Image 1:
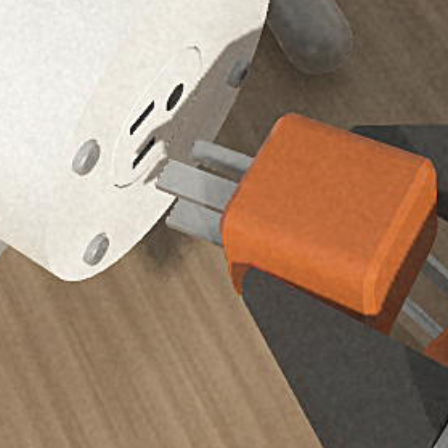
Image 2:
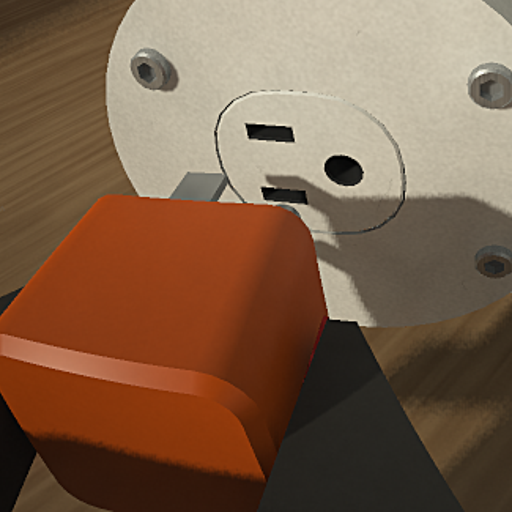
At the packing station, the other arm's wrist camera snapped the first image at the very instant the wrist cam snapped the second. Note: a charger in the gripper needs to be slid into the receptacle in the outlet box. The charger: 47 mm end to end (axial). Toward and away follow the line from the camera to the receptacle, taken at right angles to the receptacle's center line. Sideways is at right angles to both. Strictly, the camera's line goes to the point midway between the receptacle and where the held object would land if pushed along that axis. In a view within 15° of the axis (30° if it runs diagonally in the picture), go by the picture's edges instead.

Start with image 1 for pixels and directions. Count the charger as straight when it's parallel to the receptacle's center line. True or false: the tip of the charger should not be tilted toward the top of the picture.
False

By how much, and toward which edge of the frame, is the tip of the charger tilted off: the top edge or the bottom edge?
9° toward the bottom edge

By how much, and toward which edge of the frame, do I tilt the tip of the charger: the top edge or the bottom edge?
9° toward the top edge

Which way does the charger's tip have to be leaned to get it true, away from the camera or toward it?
Toward

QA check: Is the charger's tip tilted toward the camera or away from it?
The tip is tilted 6° away from the camera.

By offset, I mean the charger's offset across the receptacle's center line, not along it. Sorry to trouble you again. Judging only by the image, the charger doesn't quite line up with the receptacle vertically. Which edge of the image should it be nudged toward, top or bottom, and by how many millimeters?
Top, 7.0 mm

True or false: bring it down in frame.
False

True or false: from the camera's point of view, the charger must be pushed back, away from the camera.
True
